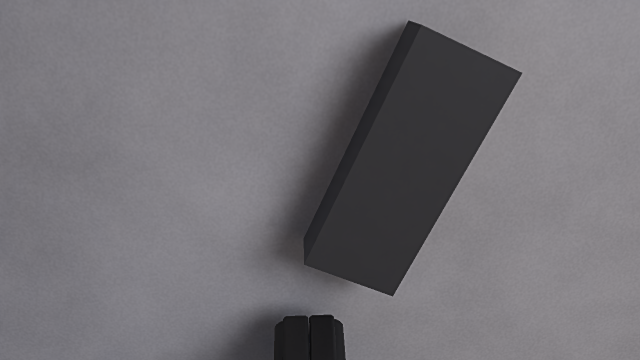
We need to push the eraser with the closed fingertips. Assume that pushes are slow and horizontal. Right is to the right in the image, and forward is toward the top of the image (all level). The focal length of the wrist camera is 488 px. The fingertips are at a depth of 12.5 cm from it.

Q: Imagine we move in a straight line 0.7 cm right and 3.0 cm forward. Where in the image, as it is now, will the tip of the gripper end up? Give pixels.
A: [338, 226]

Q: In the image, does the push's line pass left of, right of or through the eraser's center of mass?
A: Left of it

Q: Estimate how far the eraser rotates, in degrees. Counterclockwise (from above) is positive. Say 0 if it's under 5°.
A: -8
